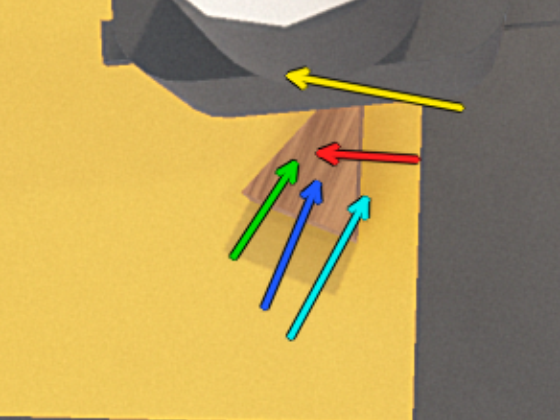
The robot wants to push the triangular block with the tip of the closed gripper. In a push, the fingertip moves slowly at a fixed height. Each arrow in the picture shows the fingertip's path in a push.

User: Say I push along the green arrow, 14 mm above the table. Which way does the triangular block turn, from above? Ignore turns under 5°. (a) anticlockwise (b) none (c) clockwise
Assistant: c
